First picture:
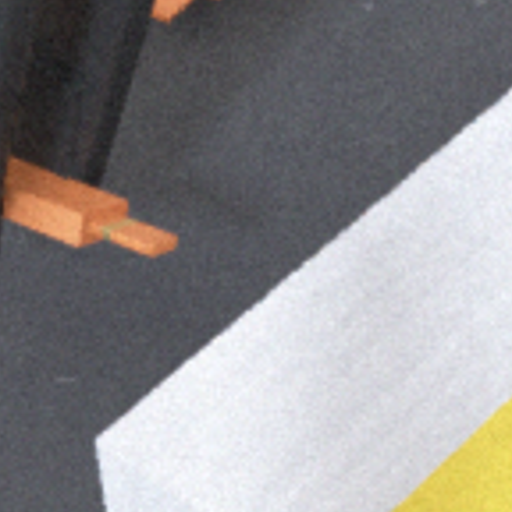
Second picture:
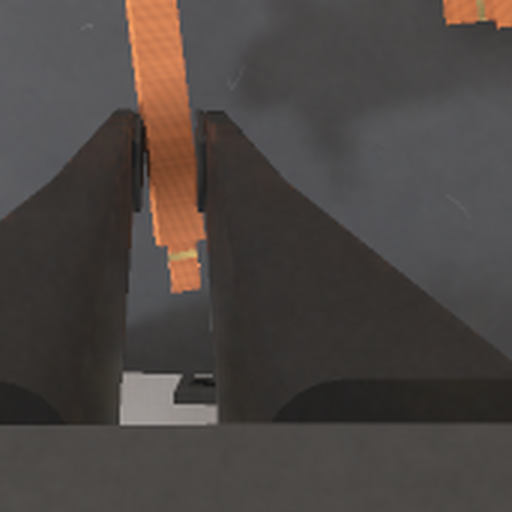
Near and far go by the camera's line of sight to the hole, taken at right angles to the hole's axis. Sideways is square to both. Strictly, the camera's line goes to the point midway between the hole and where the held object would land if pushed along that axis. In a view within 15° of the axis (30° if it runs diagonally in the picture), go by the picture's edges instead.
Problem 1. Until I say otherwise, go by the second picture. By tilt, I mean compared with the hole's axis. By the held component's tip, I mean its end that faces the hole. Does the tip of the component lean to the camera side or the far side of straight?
It leans to the camera side, by 8°.

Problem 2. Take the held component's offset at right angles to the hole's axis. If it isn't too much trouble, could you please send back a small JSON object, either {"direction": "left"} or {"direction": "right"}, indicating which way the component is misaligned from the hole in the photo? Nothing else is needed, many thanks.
{"direction": "left"}

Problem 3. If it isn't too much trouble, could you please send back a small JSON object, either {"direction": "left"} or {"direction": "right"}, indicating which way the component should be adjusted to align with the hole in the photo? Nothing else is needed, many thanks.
{"direction": "right"}

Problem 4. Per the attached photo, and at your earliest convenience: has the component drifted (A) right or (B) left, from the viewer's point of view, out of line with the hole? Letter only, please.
B

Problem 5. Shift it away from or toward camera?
Away

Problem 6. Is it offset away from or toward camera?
Toward

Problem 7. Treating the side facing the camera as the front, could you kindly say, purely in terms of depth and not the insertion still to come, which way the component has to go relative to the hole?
Toward the back

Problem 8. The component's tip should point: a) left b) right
a

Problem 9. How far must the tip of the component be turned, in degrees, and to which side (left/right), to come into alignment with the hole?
5 degrees, left
